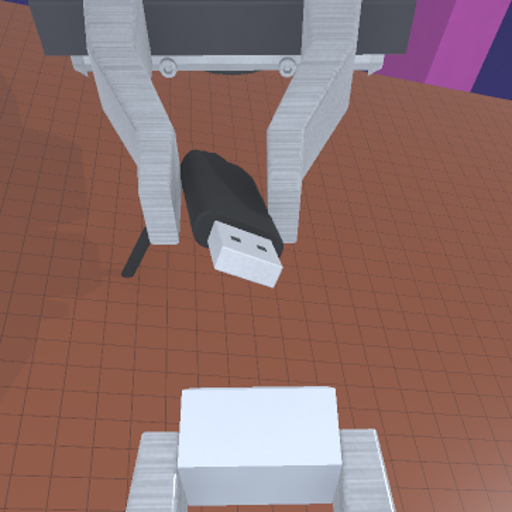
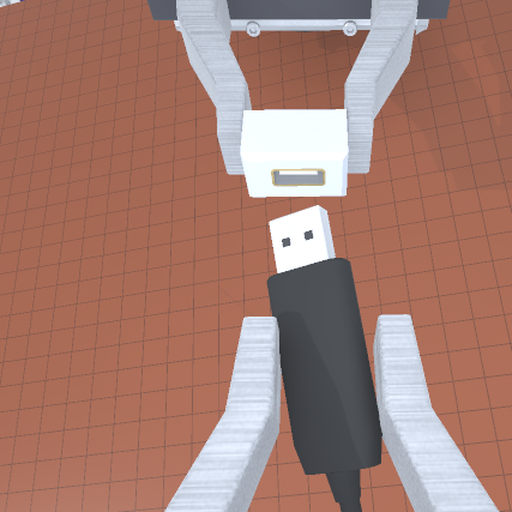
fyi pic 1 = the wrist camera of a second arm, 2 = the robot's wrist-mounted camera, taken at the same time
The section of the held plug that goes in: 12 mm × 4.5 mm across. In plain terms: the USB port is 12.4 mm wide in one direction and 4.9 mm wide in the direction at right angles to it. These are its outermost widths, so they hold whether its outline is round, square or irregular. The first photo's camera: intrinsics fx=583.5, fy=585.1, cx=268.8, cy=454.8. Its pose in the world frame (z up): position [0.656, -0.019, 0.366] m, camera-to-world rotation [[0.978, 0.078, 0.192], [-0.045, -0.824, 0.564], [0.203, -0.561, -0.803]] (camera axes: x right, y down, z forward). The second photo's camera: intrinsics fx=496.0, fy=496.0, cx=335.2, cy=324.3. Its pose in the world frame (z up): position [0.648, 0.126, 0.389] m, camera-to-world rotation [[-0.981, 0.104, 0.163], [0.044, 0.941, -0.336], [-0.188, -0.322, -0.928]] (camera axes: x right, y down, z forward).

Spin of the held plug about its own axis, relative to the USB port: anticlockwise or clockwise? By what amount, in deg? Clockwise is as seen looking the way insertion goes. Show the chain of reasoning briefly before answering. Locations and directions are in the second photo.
Across its tip, its midline runs from (273, 223) to (322, 207)
Matched to the USB port, that would run from (269, 219) to (325, 211)
So it's rolled about 25° anticlockwise
Answer: anticlockwise, 25 degrees

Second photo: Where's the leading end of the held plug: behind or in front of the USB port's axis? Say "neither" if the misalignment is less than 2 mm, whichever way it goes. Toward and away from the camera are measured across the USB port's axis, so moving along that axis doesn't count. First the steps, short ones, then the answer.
The second photo: tip at (297, 215), USB port at (298, 177)
The first photo: tip at (249, 268), USB port at (255, 405)
Let g be the gap along the axis, d the offset away from the second photo's camera, and s the offset to the right in the second photo
s ≈ -0.1 mm
In the second photo it looks 7.8 mm out along the axis: 0.73 g + 0.68 d = 7.8
In the first photo it looks 24.7 mm out along the axis: 0.84 g - 0.54 d - 0.04 s = 24.7
Solving: g = 21.8 mm, d = -11.9 mm
Answer: in front

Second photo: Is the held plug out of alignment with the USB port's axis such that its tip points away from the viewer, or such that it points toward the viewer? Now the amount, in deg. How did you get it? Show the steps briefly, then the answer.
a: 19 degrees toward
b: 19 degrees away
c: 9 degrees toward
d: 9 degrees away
If it were straight, the held plug would be seen about 51° from end-on
It's seen about 70° from end-on
Its back end leans 70 - 51 = 19° away from the viewer, so its tip points toward the viewer
Answer: a

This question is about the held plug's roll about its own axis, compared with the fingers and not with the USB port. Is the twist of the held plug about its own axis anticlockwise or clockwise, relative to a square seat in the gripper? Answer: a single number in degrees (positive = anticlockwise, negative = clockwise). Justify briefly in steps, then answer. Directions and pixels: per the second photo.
Across its tip, its midline runs from (273, 223) to (322, 207)
Square in the fingers, that would run from (269, 220) to (325, 210)
So it's rolled about 24° anticlockwise
Answer: 24

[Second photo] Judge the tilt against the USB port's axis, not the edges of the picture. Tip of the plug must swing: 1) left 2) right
2

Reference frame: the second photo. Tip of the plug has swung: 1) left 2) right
1
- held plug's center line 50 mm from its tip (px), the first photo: (216, 175)
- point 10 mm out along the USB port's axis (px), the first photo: (255, 360)
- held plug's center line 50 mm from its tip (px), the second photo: (339, 452)
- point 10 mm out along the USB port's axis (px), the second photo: (298, 208)
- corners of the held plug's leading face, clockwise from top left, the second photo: (268, 221), (318, 204), (327, 209), (278, 226)
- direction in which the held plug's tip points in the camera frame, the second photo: [-0.18, -0.98, 0.13]
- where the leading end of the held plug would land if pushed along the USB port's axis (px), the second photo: (298, 140)
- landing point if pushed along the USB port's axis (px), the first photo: (249, 365)

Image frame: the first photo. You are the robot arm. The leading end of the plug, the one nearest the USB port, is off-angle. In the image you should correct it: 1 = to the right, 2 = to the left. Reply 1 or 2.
2

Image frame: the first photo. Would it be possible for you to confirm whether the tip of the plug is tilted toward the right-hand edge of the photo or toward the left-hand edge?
It is tilted toward the right-hand edge.
